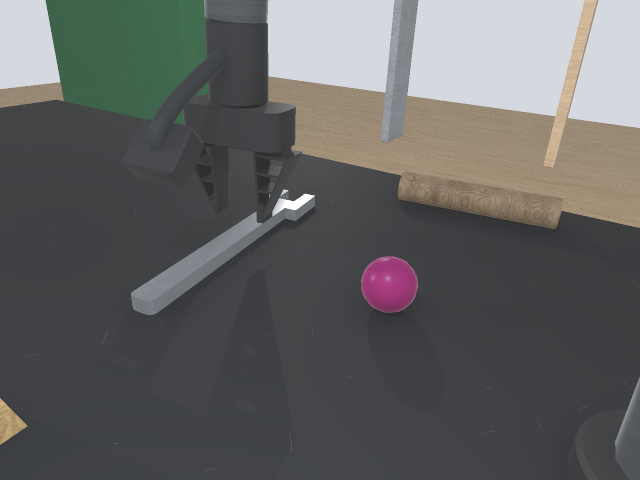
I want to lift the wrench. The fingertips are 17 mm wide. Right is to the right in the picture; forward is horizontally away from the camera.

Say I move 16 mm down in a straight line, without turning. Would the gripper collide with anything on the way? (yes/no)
no
